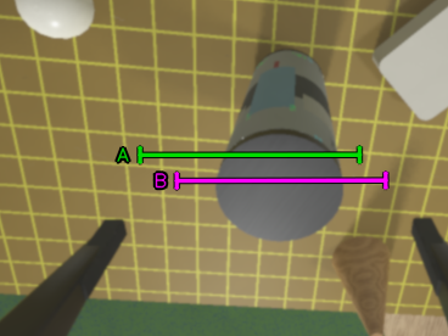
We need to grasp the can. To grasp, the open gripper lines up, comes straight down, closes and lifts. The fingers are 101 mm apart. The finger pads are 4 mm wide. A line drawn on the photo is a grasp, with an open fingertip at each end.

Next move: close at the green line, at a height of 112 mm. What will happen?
It's held firmly, and lifts cleanly.
